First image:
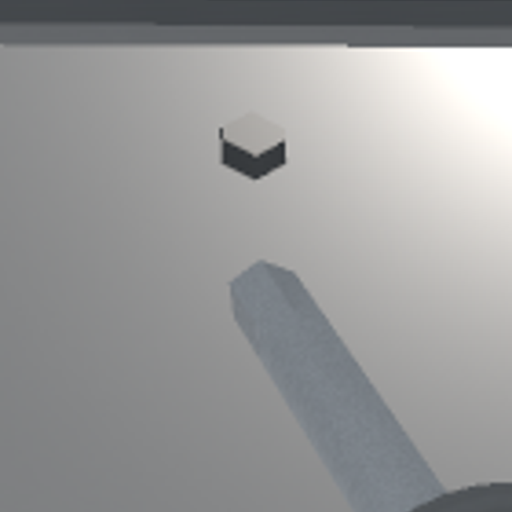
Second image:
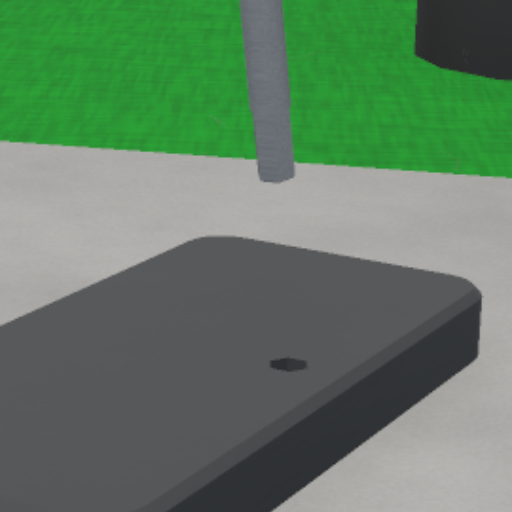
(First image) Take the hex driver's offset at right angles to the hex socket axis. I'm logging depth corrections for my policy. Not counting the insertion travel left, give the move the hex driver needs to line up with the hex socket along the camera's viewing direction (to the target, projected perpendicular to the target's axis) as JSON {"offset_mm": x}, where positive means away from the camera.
{"offset_mm": -3}

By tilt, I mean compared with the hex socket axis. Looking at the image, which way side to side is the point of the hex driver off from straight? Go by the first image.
Left

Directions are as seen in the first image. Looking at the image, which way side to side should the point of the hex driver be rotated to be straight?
Right

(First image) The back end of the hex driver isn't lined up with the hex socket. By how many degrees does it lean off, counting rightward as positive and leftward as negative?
+14°

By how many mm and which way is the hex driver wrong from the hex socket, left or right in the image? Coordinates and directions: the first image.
1 mm right
